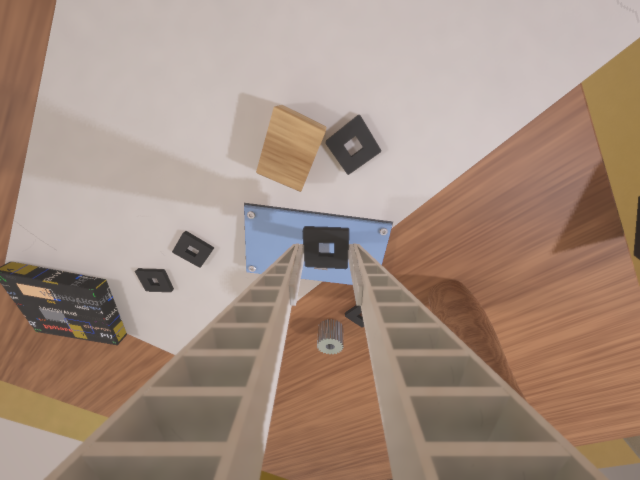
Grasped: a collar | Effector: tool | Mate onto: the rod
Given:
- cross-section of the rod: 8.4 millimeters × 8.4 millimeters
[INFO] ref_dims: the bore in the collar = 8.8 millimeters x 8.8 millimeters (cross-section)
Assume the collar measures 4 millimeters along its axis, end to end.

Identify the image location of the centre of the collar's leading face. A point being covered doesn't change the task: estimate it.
(326, 246)
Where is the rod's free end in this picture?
(321, 265)
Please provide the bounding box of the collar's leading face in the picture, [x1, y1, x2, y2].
[303, 225, 349, 265]
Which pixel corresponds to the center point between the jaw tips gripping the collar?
(326, 252)
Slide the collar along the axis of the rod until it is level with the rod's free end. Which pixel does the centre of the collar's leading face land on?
(326, 243)
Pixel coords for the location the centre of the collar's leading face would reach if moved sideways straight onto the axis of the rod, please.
(321, 267)
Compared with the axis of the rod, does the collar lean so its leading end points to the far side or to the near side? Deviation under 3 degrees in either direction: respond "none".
Near side
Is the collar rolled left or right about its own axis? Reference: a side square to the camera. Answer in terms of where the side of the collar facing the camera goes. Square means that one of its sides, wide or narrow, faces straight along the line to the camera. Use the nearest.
Left
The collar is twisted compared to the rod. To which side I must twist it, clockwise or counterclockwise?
Clockwise
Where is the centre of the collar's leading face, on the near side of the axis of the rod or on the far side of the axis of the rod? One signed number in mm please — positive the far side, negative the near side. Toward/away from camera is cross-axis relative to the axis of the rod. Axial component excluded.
-15.0
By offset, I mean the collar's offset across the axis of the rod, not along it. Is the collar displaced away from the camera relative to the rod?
No
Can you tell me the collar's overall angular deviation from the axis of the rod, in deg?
6 degrees
